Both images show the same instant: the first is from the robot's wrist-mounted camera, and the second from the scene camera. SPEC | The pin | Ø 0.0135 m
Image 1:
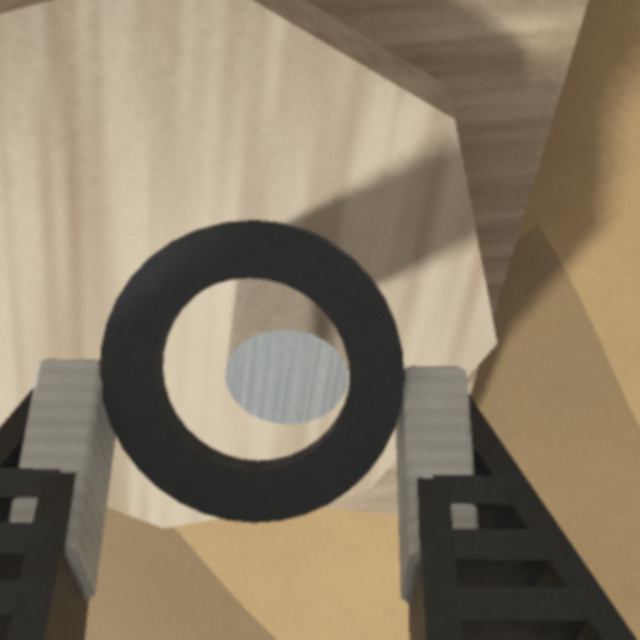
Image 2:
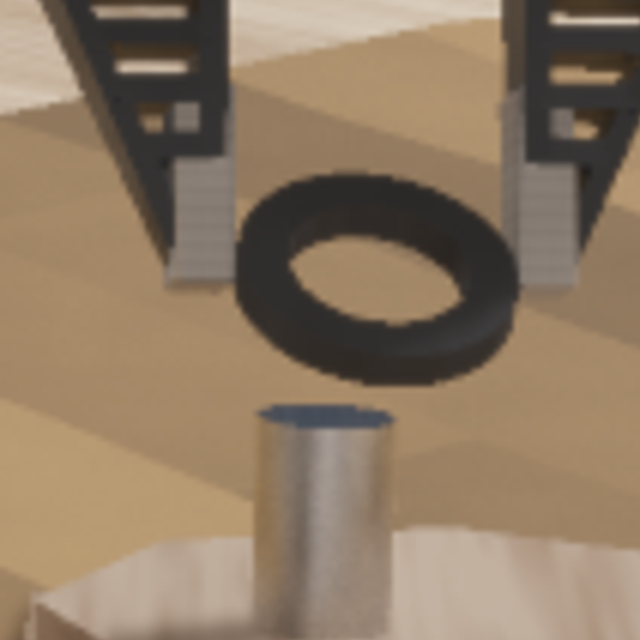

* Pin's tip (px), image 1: (286, 378)
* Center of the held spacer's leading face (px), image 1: (256, 369)
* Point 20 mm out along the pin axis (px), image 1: (279, 511)
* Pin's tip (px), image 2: (327, 416)
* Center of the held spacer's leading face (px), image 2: (372, 296)
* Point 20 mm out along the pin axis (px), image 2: (333, 210)
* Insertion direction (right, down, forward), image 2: [-0.03, 1.00, 0.03]
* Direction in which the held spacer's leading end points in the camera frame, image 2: [-0.11, 0.85, 0.51]
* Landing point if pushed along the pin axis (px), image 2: (367, 442)
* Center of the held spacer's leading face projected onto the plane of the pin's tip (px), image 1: (264, 283)
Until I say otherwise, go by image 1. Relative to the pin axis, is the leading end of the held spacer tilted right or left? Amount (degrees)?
5° right
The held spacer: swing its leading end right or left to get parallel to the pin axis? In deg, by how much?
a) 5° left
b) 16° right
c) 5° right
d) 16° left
a
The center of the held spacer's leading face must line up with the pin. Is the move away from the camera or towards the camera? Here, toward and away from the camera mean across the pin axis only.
Away
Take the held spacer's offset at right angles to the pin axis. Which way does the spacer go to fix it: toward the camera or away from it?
Away from the camera, 12.3 mm.
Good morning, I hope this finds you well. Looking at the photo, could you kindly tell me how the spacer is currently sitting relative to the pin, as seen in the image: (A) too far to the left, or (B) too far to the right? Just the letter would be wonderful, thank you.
A
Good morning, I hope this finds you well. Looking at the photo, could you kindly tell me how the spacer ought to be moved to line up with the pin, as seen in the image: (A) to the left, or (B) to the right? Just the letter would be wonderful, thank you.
B
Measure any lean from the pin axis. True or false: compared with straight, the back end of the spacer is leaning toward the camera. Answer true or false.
true
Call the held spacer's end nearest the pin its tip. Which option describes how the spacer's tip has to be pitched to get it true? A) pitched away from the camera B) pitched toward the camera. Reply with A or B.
B
